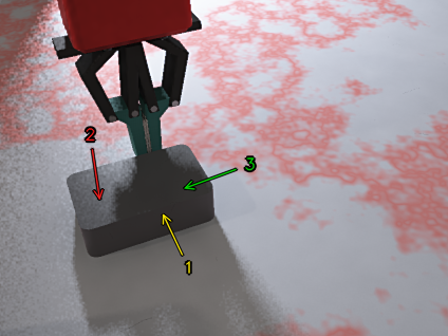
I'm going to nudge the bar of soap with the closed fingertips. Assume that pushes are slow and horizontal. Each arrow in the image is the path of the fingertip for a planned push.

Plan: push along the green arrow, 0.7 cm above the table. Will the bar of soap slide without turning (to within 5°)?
Yes

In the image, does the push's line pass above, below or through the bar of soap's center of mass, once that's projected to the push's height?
Through it

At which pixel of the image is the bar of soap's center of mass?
(141, 197)

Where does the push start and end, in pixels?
From (236, 169) to (185, 187)
